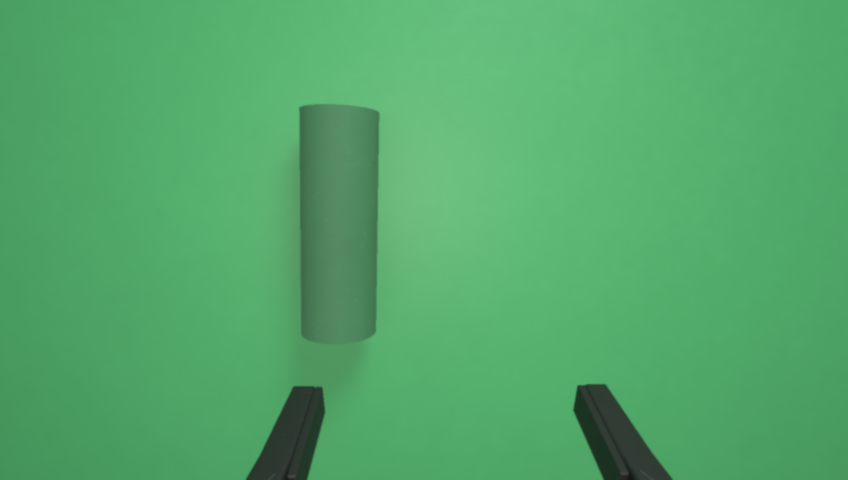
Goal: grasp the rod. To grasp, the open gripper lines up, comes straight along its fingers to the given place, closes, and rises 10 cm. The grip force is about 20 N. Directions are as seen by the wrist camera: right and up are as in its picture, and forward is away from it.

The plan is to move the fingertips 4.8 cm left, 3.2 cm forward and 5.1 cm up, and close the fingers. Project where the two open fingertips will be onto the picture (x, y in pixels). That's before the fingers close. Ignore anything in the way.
(225, 247) and (431, 246)

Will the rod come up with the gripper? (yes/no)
no
